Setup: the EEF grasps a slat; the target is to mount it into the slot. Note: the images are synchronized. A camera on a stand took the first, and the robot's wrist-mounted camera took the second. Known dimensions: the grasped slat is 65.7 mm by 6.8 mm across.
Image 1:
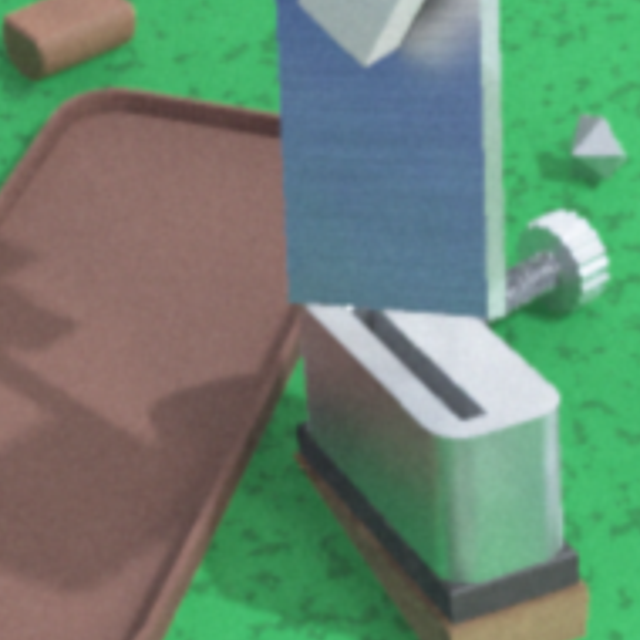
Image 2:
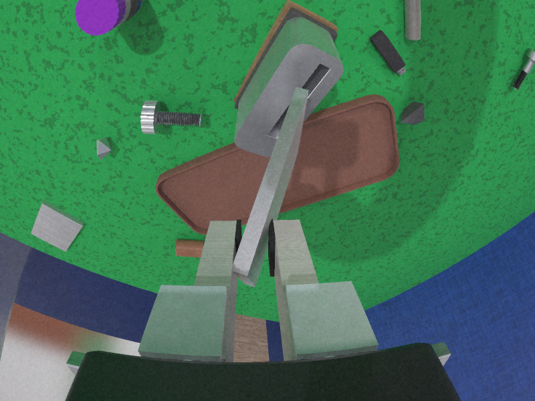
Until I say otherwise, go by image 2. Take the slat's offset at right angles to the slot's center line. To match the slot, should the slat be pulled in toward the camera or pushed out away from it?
Pulled in

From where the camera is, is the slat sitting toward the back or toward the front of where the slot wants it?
back

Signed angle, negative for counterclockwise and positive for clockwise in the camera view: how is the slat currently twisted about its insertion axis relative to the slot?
-25°

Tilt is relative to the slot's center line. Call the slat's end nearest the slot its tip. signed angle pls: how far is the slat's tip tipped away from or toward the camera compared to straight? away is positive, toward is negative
-9°

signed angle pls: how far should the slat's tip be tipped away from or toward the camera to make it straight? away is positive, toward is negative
+9°
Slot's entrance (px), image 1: (414, 359)
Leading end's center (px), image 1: (394, 309)
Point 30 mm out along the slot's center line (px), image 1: (408, 254)
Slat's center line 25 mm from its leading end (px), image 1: (390, 209)
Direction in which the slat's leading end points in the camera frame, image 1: [0.03, 0.97, 0.22]
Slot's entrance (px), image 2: (295, 104)
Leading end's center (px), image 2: (297, 124)
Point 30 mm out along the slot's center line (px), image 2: (299, 137)
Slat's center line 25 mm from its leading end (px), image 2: (286, 158)
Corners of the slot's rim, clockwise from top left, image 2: (320, 63), (330, 69), (276, 138), (267, 135)
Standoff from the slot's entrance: 13.1 mm
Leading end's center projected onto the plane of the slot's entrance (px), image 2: (296, 111)
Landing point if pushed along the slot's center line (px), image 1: (397, 354)

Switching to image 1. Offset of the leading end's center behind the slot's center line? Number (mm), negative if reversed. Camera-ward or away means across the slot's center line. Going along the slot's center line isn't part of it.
3.0
